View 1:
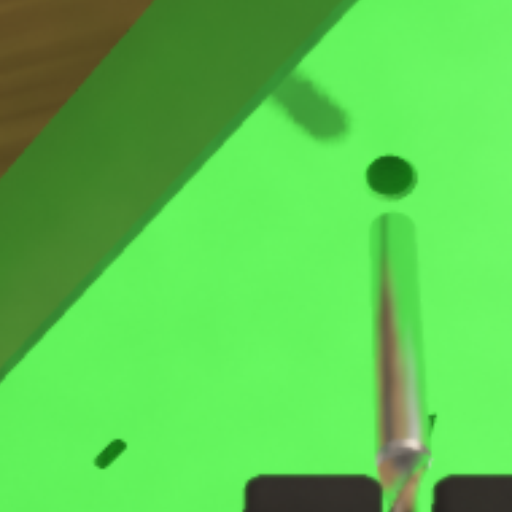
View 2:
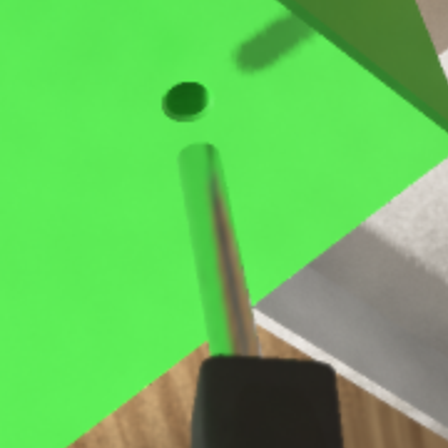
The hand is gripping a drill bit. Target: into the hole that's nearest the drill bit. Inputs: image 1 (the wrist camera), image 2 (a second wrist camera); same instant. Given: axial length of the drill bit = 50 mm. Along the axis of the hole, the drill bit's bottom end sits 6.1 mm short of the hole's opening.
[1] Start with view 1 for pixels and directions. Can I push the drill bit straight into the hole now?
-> Yes. It's lined up and straight, so guide it straight in.
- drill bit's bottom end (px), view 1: (392,228)
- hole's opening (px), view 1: (389,177)
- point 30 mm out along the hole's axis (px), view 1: (406,480)
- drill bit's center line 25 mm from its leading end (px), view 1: (405,495)
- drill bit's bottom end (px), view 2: (198,156)
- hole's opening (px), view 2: (187,101)
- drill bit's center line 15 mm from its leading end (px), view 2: (227,310)
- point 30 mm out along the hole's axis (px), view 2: (248,420)
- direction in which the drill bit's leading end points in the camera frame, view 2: [-0.13, -0.62, 0.77]
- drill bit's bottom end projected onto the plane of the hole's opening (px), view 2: (187,102)
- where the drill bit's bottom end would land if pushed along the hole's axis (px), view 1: (389,178)
